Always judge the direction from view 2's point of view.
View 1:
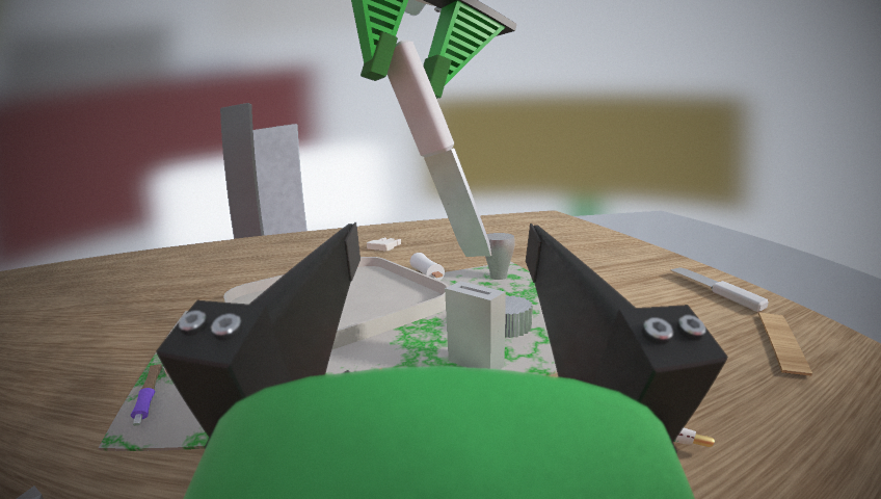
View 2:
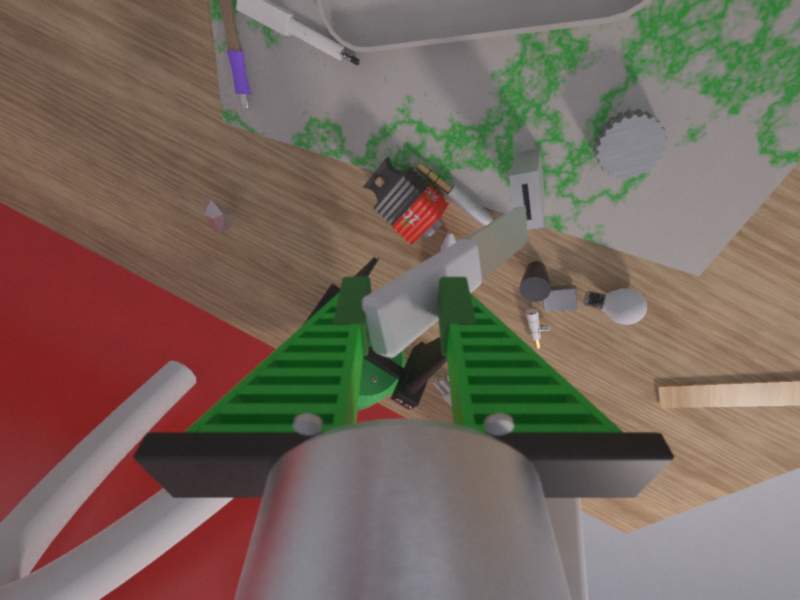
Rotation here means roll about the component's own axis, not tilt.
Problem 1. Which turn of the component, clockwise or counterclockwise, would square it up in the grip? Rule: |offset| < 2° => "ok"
Clockwise
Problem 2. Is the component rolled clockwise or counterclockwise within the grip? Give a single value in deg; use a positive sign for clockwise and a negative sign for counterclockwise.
-13.4
